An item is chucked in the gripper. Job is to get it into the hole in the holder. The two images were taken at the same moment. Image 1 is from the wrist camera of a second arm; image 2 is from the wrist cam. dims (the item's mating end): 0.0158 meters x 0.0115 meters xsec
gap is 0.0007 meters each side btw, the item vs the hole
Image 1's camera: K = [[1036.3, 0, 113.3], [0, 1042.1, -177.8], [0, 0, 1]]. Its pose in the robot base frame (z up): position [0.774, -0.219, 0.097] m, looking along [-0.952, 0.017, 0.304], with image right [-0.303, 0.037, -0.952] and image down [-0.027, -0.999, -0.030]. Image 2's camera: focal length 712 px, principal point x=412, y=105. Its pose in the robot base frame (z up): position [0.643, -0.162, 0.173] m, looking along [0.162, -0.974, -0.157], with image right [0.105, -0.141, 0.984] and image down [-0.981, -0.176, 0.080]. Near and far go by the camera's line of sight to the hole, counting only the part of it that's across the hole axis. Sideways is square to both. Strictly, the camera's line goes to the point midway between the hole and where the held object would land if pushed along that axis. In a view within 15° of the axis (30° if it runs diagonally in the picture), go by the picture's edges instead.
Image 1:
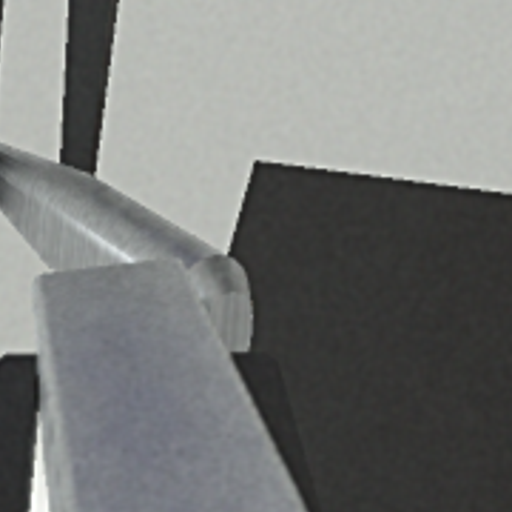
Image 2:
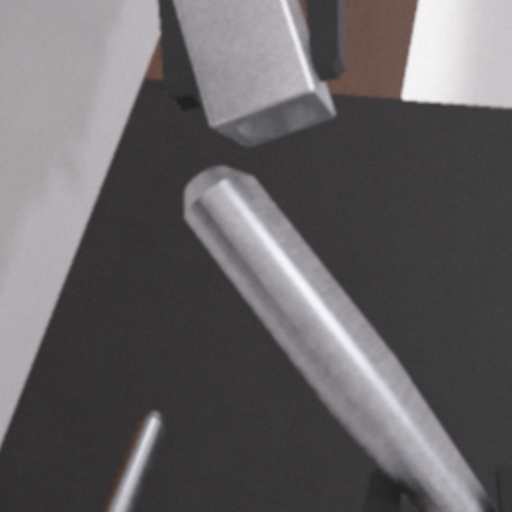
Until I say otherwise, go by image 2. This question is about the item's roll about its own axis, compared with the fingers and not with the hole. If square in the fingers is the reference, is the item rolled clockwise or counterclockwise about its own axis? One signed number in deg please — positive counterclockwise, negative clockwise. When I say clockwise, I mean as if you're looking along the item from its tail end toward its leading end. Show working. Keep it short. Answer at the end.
Across its leading end, its midline runs from x=192, y=192 to x=220, y=166
Square in the fingers, that would run from x=190, y=192 to x=222, y=166
So it's rolled about 11° counterclockwise
Answer: +11
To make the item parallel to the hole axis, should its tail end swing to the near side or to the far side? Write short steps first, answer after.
If it were straight, the item would be seen about 78° from end-on
It's seen about 73° from end-on
Its tail end leans 78 - 73 = 5° to the near side, so its leading end points to the far side
Answer: far side
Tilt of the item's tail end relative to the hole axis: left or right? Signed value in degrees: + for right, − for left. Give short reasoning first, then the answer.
Leading end at x=206, y=179
50 mm back along its center line: x=391, y=419
If it were straight, that would be at x=291, y=479
The difference has a component of 113.0 px right
At about 6.54 px/mm, that's 113.0 / 6.54 = 17.3 mm
Its tail end leans asin(17.3 / 50) = 20° that way, so its leading end points left
Answer: +20
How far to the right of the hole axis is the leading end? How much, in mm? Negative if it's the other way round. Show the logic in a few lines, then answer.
Leading end at x=206, y=179, hole at x=278, y=121
Gap along the axis ≈ 5.2 mm
Pushed straight in, it lands at x=198, y=151
Its miss has a component of 85.3 px left
Scale that way ≈ 5.94 px/mm
Offset = 85.3 / 5.94 = 14.4 mm
Answer: -14.4
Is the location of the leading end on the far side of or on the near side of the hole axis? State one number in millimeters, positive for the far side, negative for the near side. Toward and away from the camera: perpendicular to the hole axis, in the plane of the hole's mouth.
+4.4
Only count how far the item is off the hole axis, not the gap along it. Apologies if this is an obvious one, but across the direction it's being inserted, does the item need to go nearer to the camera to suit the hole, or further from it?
nearer
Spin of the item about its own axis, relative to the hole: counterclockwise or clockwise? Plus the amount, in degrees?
10° counterclockwise
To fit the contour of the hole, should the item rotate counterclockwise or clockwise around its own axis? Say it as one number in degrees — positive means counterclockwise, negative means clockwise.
-10
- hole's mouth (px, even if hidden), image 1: x=114, y=360
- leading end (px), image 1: x=228, y=332
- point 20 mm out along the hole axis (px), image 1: x=93, y=285
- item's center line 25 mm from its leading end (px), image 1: x=128, y=261
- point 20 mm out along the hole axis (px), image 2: x=313, y=232
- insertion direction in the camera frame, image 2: [-0.33, -0.92, 0.21]
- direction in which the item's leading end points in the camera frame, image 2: [-0.64, -0.74, 0.20]
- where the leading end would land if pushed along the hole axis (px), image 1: x=239, y=352
